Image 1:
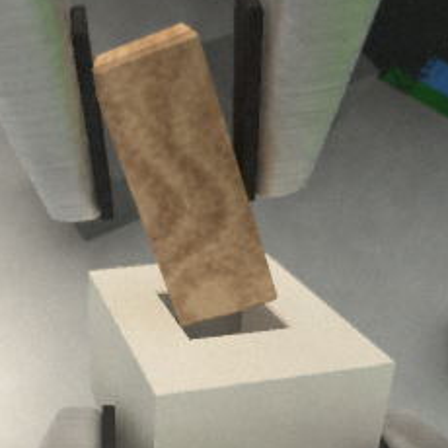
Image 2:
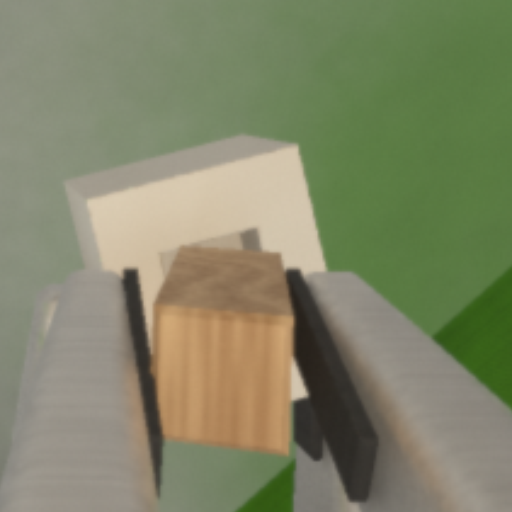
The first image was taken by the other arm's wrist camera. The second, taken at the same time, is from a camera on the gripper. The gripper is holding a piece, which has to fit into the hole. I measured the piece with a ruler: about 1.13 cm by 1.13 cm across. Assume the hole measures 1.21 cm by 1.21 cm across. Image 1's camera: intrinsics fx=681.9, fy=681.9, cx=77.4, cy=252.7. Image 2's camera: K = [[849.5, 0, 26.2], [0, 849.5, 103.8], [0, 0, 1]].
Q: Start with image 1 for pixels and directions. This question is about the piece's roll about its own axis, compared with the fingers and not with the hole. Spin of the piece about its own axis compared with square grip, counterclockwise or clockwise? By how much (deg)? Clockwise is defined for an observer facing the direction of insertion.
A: clockwise, 2°
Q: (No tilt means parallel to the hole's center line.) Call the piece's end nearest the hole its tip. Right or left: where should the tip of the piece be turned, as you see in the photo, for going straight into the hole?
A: left
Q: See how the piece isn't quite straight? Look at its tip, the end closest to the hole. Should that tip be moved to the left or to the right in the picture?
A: Left
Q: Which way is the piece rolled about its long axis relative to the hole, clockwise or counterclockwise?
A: clockwise
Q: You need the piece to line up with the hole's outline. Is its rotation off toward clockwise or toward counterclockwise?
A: It's off toward clockwise.
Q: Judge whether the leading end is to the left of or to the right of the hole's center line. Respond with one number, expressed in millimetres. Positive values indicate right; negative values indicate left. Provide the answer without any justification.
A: 0.3
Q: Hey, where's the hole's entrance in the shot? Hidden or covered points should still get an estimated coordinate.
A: (220, 308)
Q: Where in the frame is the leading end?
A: (223, 295)
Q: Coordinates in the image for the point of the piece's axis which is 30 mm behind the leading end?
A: (142, 53)
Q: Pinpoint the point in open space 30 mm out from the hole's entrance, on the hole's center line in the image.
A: (239, 54)
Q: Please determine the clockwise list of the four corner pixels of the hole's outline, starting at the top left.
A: (157, 292), (245, 282), (290, 326), (190, 339)
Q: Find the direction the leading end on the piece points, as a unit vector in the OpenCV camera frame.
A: [0.36, 0.87, 0.34]
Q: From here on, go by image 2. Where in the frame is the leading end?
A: (228, 296)
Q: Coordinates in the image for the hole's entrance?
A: (221, 290)
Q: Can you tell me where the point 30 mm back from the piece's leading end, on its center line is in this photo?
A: (219, 376)
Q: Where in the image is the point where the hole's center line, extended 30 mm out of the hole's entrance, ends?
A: (336, 377)
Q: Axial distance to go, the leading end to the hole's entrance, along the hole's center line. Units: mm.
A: 2.0 mm
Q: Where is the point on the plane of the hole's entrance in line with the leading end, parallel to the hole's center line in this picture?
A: (223, 291)
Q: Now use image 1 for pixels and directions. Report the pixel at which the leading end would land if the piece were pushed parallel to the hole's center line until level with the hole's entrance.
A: (222, 309)
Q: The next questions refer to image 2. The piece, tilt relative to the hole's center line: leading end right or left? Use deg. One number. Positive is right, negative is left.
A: 20
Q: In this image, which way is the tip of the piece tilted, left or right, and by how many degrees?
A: Right, 20 degrees
